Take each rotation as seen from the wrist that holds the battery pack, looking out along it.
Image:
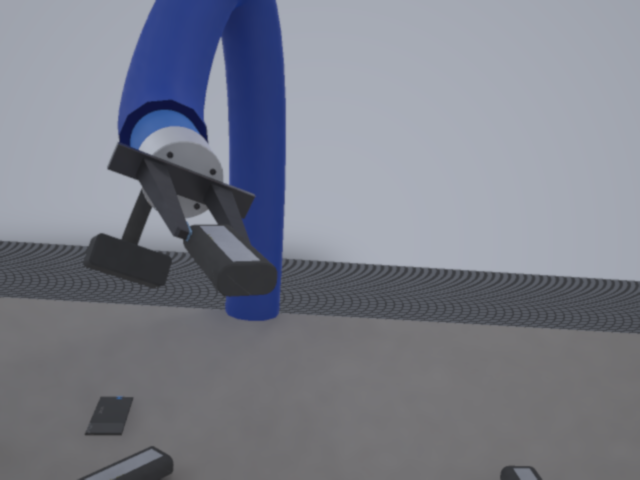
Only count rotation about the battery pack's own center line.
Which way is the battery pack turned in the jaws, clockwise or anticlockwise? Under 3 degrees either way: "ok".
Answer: Clockwise
